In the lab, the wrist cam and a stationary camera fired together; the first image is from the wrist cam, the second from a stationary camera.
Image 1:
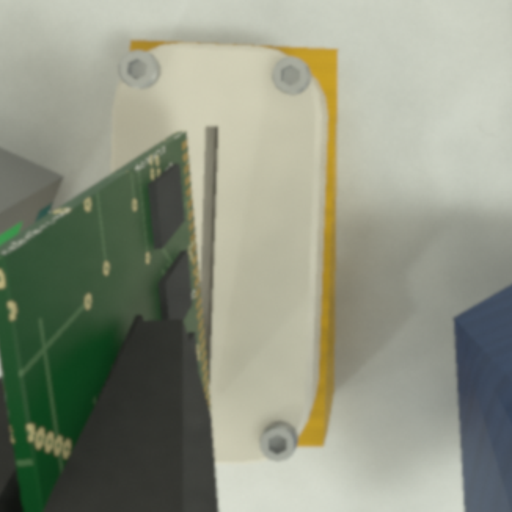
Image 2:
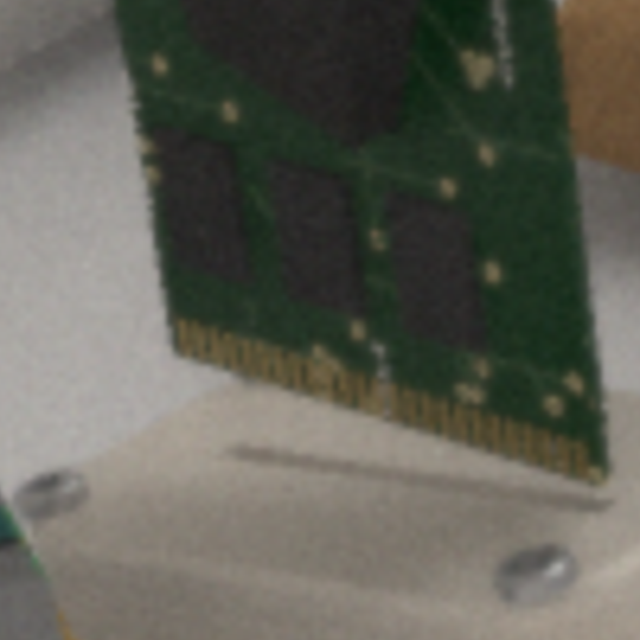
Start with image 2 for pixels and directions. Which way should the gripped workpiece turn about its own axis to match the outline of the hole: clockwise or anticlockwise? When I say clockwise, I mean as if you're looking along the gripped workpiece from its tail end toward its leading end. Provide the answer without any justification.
clockwise

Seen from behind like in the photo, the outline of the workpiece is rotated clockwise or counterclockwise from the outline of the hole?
counterclockwise

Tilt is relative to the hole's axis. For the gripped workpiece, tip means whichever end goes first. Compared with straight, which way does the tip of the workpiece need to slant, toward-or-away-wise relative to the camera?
Toward the camera

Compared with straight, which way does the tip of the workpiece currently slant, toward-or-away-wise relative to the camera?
Away from the camera

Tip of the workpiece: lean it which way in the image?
Right

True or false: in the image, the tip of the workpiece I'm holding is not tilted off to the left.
False
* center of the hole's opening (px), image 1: (207, 268)
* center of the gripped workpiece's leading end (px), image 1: (195, 276)
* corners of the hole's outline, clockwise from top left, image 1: (205, 125), (218, 126), (209, 409), (195, 409)
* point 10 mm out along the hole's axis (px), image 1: (188, 280)
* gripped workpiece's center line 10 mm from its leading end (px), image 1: (180, 301)
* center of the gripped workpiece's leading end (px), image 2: (388, 418)
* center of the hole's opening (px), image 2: (410, 477)
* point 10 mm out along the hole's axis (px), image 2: (373, 373)
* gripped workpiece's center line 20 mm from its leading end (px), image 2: (356, 202)
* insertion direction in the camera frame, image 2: [0.24, 0.82, 0.51]
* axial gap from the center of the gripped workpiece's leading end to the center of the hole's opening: 5.9 mm
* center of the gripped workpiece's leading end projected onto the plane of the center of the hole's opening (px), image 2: (409, 479)
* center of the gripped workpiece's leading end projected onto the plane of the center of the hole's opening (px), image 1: (205, 269)

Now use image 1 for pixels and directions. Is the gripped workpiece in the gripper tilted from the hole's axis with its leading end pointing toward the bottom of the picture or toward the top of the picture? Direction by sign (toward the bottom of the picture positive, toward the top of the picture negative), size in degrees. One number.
-10

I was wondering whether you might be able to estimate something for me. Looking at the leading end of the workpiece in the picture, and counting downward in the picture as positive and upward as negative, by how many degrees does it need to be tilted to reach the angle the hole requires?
+10°
